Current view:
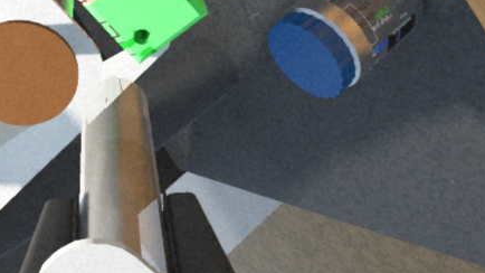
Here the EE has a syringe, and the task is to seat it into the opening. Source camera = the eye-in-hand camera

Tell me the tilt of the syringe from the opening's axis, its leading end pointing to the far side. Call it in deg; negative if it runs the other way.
1
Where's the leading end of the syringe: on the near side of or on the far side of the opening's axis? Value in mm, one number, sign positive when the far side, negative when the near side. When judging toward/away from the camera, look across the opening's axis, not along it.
0.2
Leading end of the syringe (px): [113, 81]
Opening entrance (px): [142, 36]
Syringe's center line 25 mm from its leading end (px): [116, 127]
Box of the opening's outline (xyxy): [133, 28, 150, 44]
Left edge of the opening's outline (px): [133, 37]
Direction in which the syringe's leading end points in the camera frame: [0.01, -0.47, 0.88]
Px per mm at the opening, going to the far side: 2.9
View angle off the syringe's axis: 27°
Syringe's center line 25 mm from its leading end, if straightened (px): [116, 128]
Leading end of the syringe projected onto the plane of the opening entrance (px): [111, 40]
